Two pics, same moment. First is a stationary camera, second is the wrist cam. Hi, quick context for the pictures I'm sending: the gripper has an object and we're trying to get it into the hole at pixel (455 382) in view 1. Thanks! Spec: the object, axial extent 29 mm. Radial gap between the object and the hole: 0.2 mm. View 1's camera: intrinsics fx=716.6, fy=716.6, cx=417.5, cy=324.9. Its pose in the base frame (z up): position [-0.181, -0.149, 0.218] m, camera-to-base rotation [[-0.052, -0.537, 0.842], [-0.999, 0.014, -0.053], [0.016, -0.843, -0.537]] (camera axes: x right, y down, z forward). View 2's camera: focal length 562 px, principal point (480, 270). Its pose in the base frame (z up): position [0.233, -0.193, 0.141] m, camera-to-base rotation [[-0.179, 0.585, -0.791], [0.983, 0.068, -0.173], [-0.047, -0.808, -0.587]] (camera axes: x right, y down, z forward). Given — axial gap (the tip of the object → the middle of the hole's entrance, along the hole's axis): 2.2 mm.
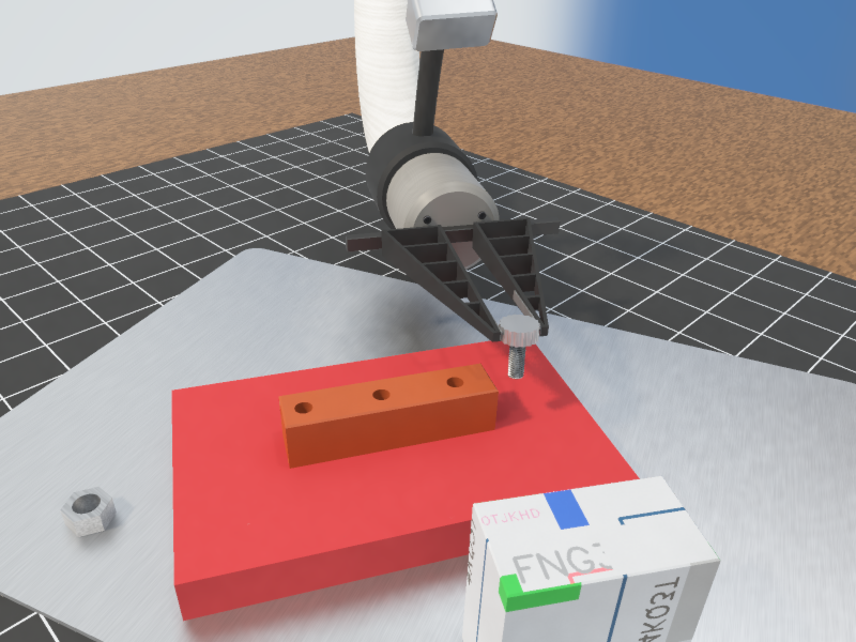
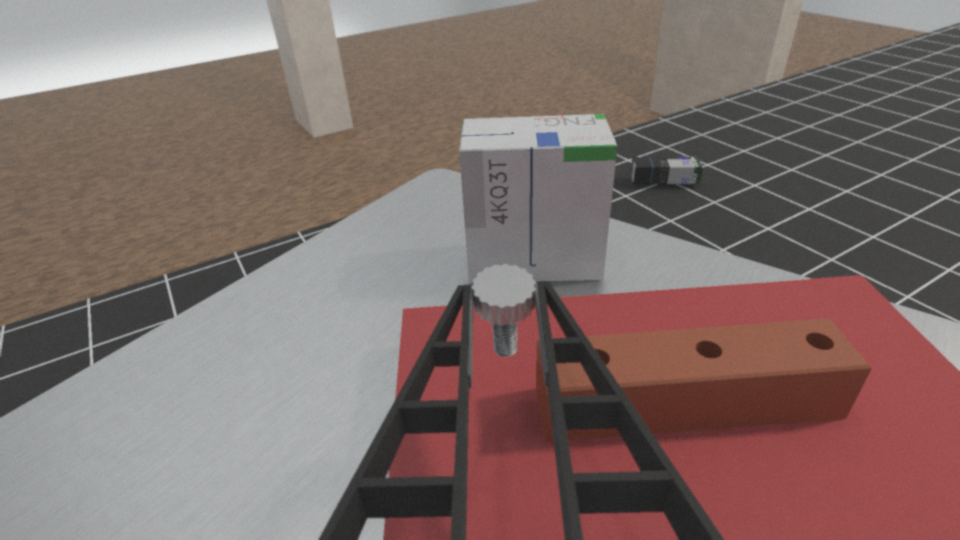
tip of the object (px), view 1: (515, 375)
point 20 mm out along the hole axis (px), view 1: (456, 348)
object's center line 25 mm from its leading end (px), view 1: (518, 330)
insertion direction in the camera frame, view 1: [-0.02, 0.84, 0.54]
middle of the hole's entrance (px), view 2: (597, 357)
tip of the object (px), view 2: (505, 348)
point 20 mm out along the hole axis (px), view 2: (601, 311)
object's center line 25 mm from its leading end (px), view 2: (504, 293)
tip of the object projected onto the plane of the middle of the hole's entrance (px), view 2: (505, 353)
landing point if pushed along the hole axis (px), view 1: (515, 378)
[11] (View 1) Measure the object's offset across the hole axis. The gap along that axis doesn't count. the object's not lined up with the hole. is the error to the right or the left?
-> to the right
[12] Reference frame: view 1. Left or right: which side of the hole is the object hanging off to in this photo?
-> right
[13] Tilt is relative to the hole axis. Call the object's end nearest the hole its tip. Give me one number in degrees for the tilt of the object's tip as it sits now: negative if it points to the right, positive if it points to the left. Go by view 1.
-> -2°
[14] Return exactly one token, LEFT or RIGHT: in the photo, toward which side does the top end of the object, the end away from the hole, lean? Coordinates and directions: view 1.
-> LEFT
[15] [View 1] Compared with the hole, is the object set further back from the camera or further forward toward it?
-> Further back
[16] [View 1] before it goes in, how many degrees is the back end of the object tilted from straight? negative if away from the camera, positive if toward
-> -4°
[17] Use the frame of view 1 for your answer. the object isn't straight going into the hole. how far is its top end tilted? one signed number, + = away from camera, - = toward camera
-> +4°
